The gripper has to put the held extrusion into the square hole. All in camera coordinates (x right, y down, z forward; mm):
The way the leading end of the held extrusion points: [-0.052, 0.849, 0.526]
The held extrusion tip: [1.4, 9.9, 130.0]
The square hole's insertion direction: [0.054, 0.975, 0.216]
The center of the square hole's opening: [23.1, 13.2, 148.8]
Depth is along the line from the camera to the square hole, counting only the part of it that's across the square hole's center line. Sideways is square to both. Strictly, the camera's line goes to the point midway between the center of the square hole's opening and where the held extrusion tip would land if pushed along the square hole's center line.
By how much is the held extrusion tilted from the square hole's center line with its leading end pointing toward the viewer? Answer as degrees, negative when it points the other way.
-19
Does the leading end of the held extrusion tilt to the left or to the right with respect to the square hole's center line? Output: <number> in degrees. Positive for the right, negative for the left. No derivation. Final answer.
-7
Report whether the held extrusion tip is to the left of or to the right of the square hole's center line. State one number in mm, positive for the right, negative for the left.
-19.9
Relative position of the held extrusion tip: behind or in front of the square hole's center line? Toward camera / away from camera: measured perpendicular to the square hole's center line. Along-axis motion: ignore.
In front
